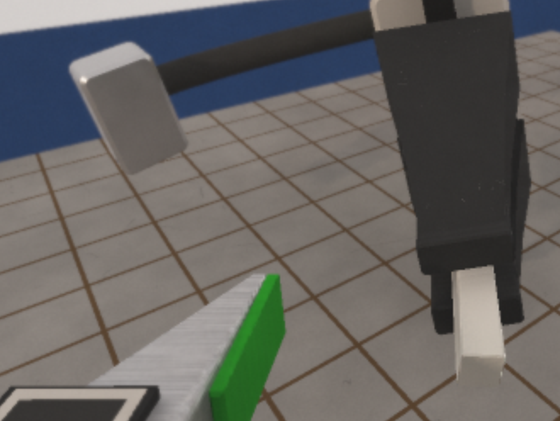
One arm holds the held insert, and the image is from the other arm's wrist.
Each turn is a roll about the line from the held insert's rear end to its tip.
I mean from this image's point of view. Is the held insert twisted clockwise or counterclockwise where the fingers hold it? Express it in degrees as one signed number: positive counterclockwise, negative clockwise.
-16.0

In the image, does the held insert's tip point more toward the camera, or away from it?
toward
